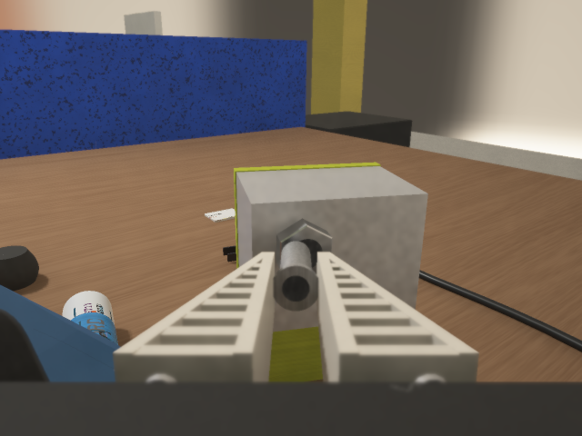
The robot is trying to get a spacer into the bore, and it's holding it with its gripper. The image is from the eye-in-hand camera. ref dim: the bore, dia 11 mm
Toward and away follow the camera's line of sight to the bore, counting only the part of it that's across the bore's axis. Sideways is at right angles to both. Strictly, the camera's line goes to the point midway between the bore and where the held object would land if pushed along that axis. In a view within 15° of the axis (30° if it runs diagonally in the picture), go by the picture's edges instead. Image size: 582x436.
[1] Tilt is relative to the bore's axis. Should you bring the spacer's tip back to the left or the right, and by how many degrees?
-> The left, 8.4°

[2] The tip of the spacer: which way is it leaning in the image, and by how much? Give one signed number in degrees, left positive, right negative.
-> -8.4°

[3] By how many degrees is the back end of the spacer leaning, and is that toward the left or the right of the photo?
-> 8.4°, toward the left.

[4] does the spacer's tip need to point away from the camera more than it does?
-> no

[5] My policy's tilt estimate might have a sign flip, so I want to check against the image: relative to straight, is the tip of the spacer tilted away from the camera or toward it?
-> The tip is tilted away from the camera.

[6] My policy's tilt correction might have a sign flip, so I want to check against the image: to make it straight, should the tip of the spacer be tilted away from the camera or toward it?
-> The tip should be tilted toward the camera.

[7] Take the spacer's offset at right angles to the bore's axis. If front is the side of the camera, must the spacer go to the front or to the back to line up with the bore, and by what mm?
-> To the back, 3.2 mm.

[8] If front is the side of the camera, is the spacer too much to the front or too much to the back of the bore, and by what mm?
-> Too much to the front, 3.2 mm.

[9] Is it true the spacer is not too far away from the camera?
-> Yes

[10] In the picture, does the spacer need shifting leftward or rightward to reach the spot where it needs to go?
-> It needs shifting rightward.

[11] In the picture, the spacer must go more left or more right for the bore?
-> More right
